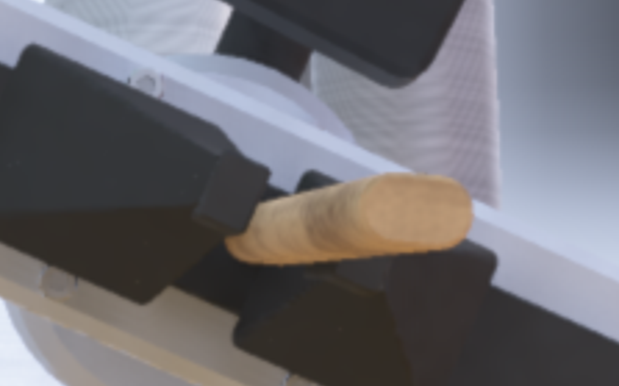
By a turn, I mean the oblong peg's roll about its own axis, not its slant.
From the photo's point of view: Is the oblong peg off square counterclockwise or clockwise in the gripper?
counterclockwise
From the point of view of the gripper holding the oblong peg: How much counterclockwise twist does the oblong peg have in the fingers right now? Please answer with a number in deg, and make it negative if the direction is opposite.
-19
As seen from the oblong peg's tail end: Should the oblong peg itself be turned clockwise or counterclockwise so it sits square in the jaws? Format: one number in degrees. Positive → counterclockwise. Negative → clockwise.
+19
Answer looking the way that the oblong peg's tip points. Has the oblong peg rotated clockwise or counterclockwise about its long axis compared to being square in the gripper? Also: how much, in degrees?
clockwise, 19°
